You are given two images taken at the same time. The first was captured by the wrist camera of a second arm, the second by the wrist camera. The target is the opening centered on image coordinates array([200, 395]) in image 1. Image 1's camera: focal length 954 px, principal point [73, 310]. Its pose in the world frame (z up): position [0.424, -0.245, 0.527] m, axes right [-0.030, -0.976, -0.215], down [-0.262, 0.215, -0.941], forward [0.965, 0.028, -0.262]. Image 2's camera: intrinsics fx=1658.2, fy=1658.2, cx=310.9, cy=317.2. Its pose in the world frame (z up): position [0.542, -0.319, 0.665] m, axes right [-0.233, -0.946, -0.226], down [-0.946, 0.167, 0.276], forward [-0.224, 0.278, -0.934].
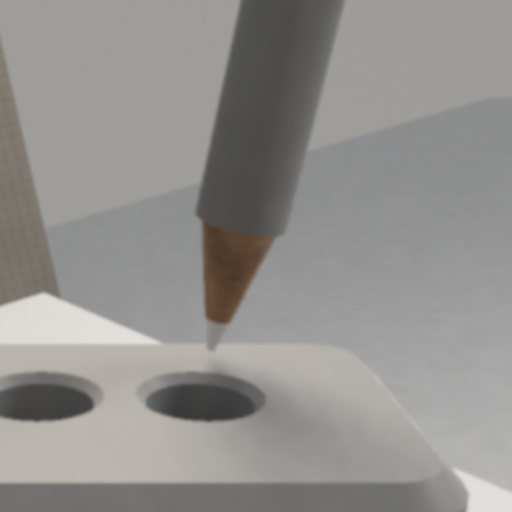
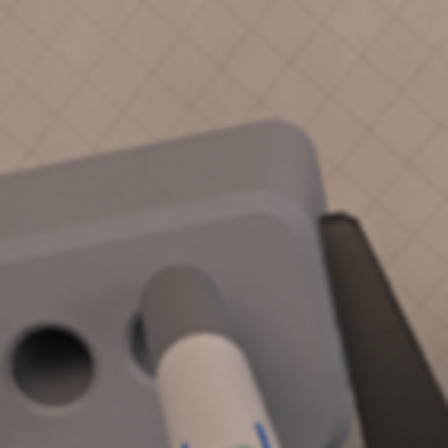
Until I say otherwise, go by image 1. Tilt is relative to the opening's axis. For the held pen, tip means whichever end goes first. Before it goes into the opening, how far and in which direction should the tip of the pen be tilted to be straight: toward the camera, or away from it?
2° toward the camera

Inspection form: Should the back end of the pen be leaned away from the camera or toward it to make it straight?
The back end should be leaned 2° away from the camera.

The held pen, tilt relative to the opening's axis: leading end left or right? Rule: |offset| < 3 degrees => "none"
left

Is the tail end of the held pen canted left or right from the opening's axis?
right

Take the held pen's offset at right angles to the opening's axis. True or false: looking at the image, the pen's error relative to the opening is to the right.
True

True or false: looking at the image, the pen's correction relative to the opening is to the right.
False

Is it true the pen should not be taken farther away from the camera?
Yes

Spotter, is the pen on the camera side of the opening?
No
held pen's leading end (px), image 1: [210, 349]
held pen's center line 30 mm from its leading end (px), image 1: [287, 22]
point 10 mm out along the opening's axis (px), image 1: [205, 283]
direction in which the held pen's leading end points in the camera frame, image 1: [-0.16, 0.92, 0.35]
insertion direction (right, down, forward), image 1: [0.00, 0.95, 0.30]
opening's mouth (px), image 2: [171, 346]
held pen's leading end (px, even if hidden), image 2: [170, 270]
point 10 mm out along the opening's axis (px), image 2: [162, 373]
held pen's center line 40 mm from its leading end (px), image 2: [207, 394]
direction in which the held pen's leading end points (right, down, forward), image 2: [-0.16, -0.29, 0.94]
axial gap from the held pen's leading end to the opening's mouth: 0.10 cm
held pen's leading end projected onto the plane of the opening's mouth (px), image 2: [171, 268]
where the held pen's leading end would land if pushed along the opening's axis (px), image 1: [210, 359]

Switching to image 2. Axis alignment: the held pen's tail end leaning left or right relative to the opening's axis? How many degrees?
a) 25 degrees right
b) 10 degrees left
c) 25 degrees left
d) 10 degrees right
d
